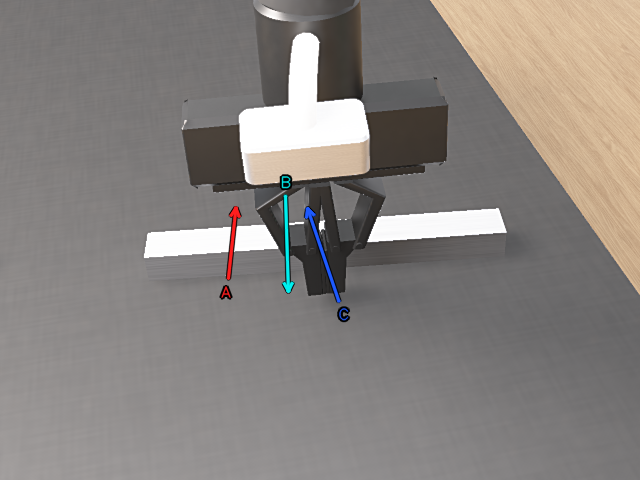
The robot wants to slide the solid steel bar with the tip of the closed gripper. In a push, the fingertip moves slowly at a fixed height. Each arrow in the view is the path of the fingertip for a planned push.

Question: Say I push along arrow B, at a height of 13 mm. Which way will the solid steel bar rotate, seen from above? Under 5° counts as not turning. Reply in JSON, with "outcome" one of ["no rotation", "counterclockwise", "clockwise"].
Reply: {"outcome": "counterclockwise"}
